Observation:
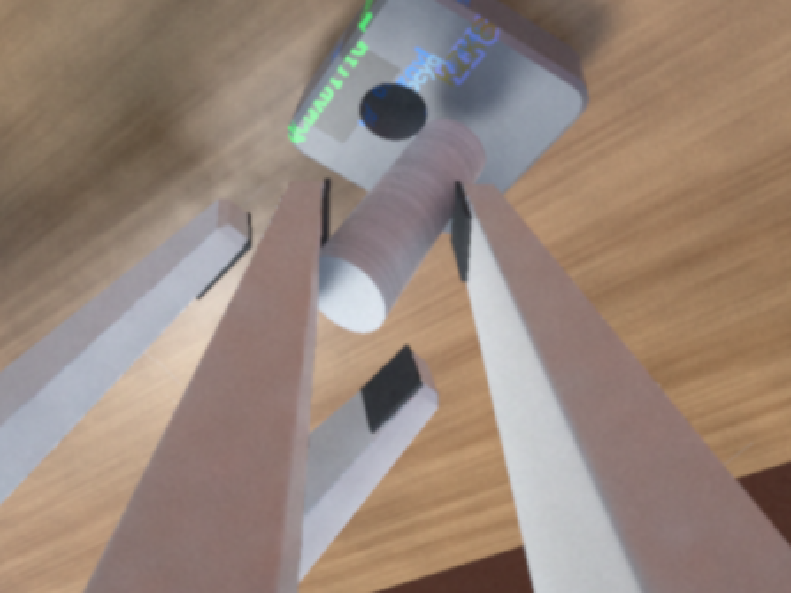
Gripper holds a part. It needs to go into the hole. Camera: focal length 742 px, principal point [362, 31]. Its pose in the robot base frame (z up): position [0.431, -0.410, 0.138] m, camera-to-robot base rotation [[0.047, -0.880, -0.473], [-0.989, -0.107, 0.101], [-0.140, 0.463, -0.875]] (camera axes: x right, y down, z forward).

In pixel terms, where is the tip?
[451, 150]
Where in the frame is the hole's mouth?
[393, 112]
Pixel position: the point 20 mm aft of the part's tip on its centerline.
[412, 203]
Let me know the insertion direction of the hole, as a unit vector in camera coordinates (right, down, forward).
[0.14, -0.46, 0.88]
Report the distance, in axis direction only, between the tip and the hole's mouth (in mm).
10.1
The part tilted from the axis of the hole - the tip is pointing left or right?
Right
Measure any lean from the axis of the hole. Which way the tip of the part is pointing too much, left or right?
It points too much to the right.
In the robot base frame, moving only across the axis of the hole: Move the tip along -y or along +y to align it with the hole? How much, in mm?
14.0 mm +y
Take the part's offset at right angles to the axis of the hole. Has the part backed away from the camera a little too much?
Yes
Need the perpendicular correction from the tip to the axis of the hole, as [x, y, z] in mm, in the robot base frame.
[1.3, 14.0, 0.0]
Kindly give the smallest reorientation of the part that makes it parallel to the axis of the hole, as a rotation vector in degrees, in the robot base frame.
[21, 0, 0]
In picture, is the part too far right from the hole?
Yes
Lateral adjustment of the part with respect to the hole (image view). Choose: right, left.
Left
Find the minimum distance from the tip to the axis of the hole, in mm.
14.0
